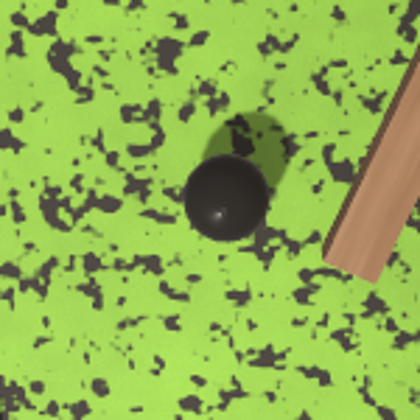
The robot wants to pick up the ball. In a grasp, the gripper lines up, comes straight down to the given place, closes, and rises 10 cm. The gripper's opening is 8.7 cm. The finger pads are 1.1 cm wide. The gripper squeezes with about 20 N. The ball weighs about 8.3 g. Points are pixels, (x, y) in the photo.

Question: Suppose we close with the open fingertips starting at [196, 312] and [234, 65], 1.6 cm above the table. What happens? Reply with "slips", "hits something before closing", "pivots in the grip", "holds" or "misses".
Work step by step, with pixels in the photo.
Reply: Way in: clear.
The fingers overlap it by 1.3 cm from their tips.
Width at the pads: 2.9 cm
Once gripped, the pads press on it about 10° from head-on.
Weight: about 8.3 g
Center of mass: [226, 197], 0.4 cm horizontally from the middle of where it's gripped
The pads can hold that.
Answer: holds
